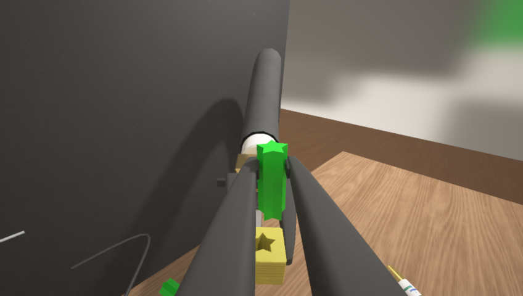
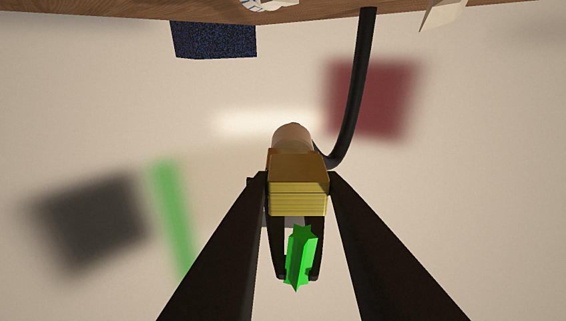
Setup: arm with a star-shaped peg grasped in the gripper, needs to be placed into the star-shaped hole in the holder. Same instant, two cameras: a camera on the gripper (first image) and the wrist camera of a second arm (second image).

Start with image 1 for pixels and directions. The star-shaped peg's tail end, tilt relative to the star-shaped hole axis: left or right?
Left
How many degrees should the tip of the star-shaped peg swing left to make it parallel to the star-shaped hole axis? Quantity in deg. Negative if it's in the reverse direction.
4
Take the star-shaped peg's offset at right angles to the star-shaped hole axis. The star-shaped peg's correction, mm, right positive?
-5.1 mm
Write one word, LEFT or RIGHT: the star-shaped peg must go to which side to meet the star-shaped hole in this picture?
LEFT
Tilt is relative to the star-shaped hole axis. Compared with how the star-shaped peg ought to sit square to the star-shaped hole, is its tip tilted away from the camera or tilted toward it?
Away from the camera
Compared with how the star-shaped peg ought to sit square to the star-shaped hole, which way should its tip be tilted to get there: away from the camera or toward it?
Toward it
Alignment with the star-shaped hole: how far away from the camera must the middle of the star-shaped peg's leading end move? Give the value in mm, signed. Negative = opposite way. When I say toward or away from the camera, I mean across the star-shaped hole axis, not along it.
-1.8
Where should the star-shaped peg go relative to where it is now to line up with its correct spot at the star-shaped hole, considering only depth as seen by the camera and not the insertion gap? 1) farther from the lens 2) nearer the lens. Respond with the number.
2
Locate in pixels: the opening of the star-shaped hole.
(262, 242)
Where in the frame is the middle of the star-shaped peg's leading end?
(272, 212)
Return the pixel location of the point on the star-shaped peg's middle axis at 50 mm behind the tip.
(272, 154)
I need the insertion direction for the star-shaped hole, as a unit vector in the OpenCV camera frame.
[-0.06, 0.93, 0.37]
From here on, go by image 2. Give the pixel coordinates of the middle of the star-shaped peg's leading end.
(303, 233)
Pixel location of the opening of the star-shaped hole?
(296, 198)
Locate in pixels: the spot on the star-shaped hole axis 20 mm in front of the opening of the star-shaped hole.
(295, 221)
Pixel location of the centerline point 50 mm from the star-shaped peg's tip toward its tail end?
(296, 275)
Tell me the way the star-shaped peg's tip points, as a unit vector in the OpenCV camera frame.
[0.07, -0.85, -0.52]
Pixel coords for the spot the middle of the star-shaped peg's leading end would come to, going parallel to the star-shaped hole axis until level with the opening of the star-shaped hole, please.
(304, 199)
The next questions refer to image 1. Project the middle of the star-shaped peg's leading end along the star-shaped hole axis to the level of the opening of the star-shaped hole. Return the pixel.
(269, 241)
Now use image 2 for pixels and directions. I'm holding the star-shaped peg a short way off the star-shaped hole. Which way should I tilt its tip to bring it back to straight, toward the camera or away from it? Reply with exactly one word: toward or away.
away
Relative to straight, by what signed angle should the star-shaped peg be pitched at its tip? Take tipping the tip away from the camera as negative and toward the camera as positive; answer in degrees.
-4°
